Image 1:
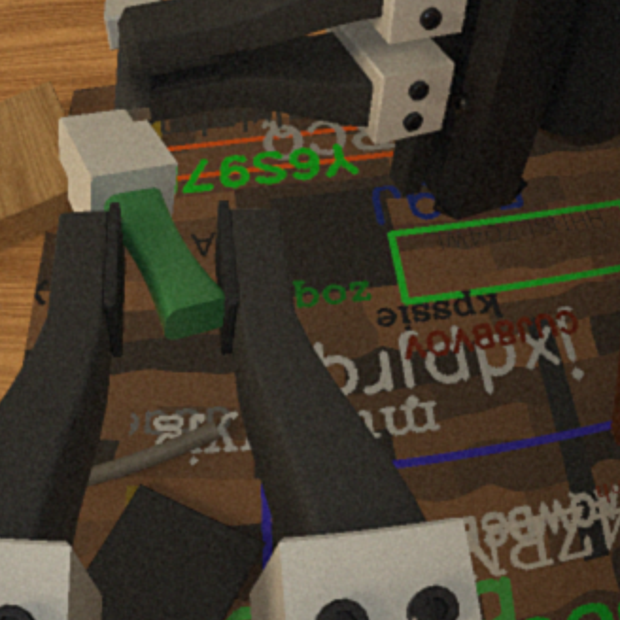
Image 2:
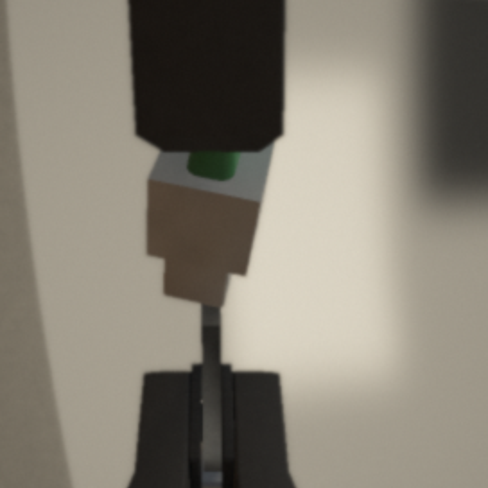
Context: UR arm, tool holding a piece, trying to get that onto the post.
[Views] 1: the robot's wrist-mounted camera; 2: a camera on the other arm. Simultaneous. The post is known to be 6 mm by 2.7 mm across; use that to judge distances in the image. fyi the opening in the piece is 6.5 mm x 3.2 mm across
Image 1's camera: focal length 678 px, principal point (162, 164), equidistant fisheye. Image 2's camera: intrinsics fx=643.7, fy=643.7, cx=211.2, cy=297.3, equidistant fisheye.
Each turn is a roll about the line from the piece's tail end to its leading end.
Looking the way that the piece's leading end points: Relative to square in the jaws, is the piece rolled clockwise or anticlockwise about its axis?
Clockwise

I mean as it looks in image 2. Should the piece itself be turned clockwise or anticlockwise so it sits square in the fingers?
Anticlockwise

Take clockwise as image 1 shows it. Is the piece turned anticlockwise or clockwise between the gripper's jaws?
Clockwise

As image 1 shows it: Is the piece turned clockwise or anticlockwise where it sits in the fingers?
Clockwise
